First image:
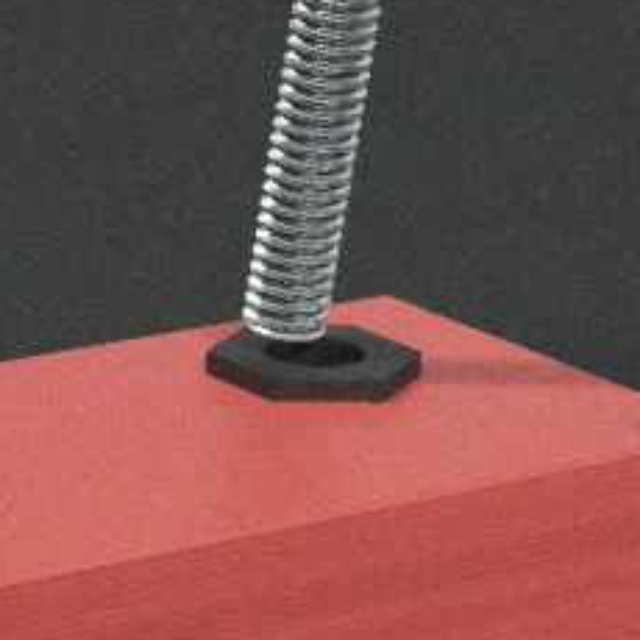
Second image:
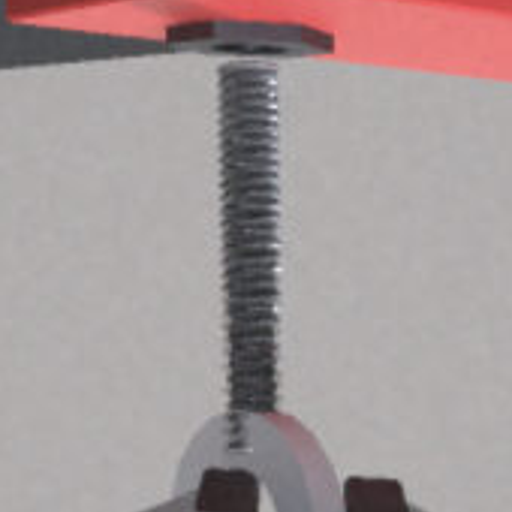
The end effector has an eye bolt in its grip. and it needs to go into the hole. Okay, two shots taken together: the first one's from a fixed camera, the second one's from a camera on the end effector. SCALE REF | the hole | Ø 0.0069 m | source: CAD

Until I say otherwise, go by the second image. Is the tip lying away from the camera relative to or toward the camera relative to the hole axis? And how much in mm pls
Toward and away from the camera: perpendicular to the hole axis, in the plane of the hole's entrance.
away, 2 mm

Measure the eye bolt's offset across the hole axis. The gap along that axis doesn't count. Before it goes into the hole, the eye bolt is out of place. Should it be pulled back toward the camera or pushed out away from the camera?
Pulled back

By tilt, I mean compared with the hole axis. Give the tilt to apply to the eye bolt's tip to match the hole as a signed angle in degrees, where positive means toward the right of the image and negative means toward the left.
+3°

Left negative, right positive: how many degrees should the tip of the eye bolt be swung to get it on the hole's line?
3°

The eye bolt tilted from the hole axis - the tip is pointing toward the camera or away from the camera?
away

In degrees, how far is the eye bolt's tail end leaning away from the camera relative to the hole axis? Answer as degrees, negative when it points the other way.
-7
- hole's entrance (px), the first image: [314, 351]
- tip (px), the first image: [283, 327]
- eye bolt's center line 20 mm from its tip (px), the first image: [329, 52]
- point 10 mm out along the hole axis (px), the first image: [322, 210]
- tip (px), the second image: [249, 67]
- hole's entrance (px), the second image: [250, 49]
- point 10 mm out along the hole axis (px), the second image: [246, 162]
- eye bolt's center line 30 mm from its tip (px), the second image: [252, 400]
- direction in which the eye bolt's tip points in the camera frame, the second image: [-0.01, -1.00, 0.05]
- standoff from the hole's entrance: 1 mm
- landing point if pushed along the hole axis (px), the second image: [249, 52]
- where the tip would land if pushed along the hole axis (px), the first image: [282, 346]

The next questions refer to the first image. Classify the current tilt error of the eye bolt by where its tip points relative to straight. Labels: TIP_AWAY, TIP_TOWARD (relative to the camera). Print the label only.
TIP_AWAY

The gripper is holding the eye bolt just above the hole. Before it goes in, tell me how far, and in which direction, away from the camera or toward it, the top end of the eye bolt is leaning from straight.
4 degrees, toward the camera

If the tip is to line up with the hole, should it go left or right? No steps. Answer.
right

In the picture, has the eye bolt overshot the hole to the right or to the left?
It has overshot to the left.
